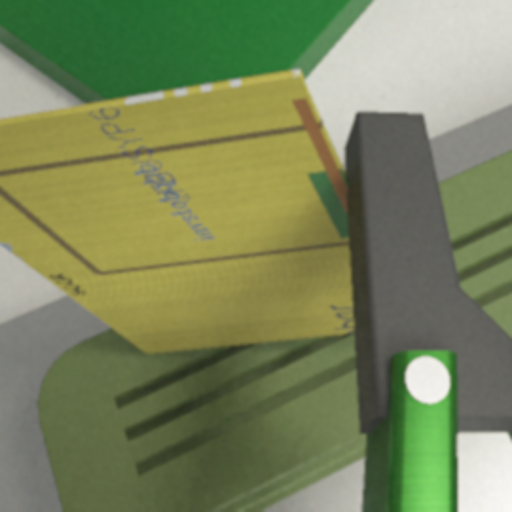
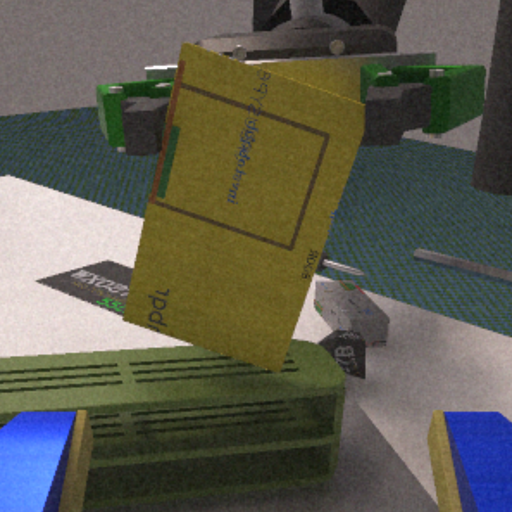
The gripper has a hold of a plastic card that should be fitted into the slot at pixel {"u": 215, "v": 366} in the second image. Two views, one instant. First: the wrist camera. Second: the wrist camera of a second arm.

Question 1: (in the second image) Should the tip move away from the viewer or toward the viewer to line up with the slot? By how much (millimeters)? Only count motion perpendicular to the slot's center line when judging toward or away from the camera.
3.4 mm away

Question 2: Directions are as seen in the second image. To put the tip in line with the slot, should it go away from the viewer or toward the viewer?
away

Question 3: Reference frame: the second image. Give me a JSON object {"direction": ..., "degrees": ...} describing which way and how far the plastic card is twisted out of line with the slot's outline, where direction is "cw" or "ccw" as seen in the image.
{"direction": "cw", "degrees": 23}

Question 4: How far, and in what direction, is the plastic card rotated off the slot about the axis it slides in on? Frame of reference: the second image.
23 degrees clockwise

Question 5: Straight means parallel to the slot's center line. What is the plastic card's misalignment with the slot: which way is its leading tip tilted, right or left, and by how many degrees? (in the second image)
Left, 13 degrees

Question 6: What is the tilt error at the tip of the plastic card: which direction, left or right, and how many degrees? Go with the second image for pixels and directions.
Left, 13°

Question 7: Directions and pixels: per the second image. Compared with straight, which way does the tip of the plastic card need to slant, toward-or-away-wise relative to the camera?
Toward the camera

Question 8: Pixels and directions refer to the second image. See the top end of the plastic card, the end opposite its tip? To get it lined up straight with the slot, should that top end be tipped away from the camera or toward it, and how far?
Away from the camera, 5 degrees.

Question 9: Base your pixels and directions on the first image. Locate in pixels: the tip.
(276, 338)

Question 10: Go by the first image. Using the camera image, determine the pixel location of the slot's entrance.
(257, 372)

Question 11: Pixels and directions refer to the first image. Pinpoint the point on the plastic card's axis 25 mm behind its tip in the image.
(236, 294)

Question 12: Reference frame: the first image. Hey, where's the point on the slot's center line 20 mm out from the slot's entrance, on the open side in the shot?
(252, 345)

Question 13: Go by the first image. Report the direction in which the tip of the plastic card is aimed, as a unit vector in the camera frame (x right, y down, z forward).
[0.25, 0.57, 0.78]

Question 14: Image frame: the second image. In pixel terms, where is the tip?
(201, 346)

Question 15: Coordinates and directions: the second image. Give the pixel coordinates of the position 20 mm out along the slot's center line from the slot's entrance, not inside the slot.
(216, 310)

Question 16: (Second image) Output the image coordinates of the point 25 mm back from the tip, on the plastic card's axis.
(220, 278)

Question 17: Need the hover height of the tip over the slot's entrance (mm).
8.6

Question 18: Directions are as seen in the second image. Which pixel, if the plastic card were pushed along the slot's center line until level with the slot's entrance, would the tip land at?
(200, 370)

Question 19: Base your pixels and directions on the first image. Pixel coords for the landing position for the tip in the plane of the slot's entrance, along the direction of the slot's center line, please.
(277, 350)
